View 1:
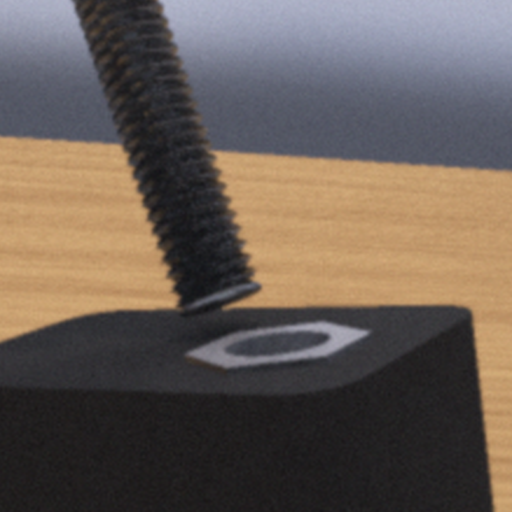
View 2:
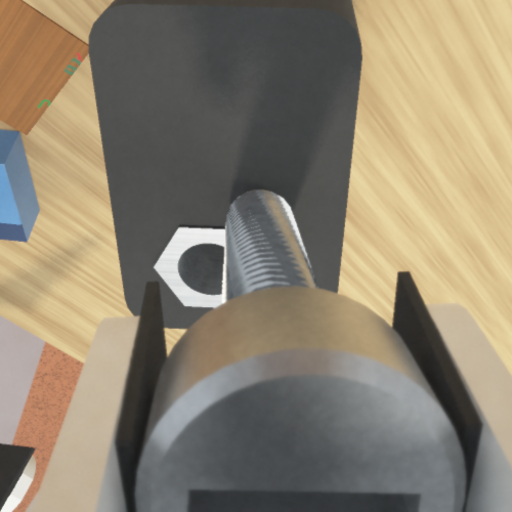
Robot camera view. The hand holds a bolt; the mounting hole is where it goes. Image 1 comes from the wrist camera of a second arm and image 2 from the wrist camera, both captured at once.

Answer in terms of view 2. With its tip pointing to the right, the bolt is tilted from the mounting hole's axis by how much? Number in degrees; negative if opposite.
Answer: -3
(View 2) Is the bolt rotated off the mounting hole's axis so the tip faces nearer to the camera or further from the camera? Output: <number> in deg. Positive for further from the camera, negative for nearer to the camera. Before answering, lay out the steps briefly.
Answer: If it were straight, the bolt would be seen about 34° from end-on
It's seen about 16° from end-on
Its back end leans 34 - 16 = 18° nearer to the camera, so its tip points further from the camera
Answer: 18
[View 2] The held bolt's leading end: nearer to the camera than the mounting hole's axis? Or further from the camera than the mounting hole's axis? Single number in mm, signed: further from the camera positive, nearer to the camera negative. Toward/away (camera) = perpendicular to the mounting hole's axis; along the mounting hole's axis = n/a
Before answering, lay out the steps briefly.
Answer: View 2: tip at [259, 220], mounting hole at [210, 269]
View 1: tip at [221, 303], mounting hole at [277, 343]
Let g be the gap along the axis, d the offset away from view 2's camera, and s the offset to the right in view 2
s ≈ 9.9 mm
In view 2 it looks -13.6 mm out along the axis: 0.63 g + 0.78 d - 0.04 s = -13.6
In view 1 it looks 8.1 mm out along the axis: 0.98 g - 0.13 d + 0.16 s = 8.1
Solving: g = 4.0 mm, d = -20.1 mm
Answer: -20.1
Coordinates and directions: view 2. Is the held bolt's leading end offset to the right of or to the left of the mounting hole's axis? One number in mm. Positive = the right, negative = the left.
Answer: 9.9
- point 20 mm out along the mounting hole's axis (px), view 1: [261, 218]
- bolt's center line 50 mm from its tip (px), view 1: [131, 44]
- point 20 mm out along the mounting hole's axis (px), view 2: [199, 322]
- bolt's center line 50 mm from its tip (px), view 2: [272, 304]
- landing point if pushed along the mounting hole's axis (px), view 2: [260, 211]
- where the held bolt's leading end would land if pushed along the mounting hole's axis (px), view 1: [224, 325]
